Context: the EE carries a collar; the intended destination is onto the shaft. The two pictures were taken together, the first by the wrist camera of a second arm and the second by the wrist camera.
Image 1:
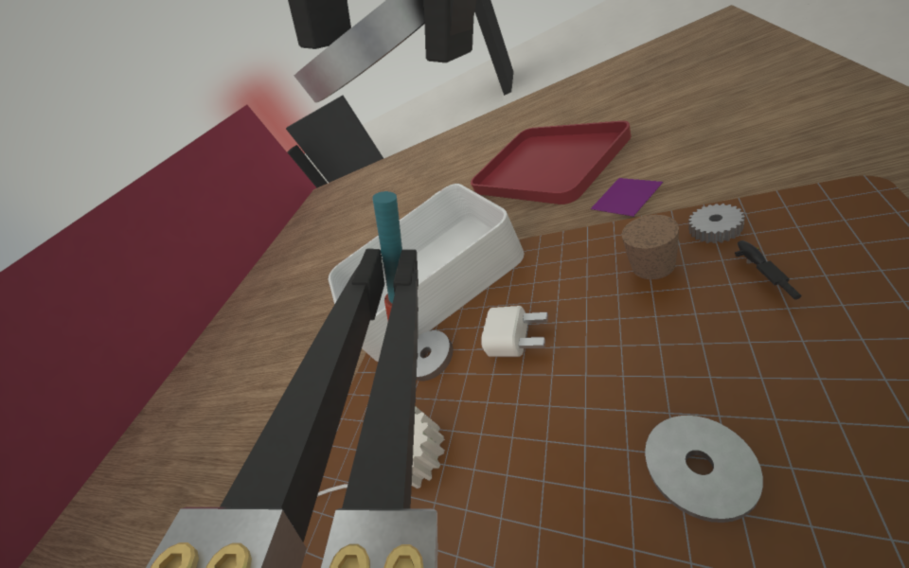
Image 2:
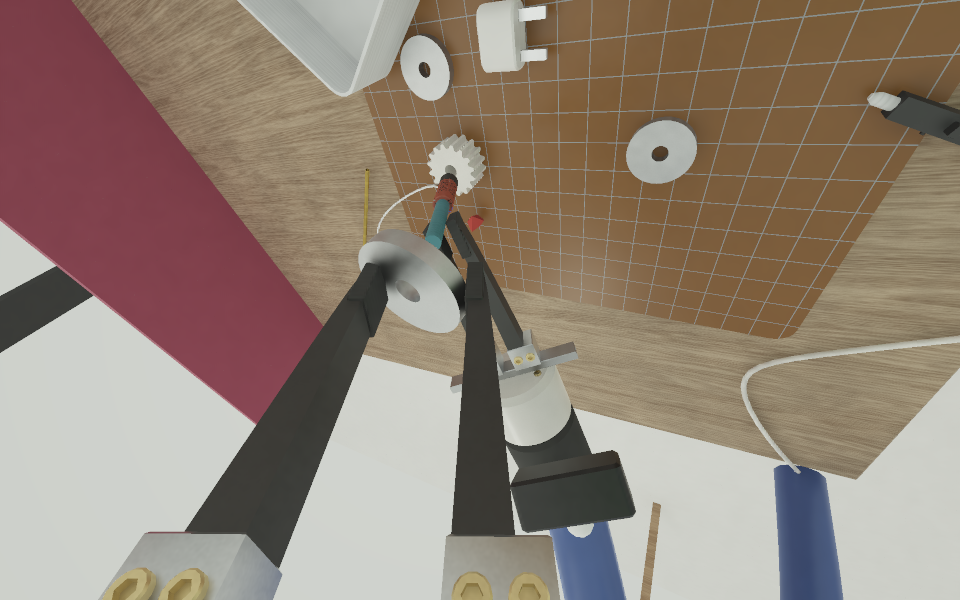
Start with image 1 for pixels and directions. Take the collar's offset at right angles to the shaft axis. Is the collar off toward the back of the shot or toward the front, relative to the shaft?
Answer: Toward the back
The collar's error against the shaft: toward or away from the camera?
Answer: Away
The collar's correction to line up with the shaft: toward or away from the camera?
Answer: Toward
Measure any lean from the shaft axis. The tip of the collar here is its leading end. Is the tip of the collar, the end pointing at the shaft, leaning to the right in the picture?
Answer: Yes
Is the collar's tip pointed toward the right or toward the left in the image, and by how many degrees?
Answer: Toward the right, 30°
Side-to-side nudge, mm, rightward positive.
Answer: -3.6 mm
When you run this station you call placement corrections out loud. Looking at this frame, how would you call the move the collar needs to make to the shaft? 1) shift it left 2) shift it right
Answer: 1
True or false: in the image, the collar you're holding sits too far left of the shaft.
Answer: False
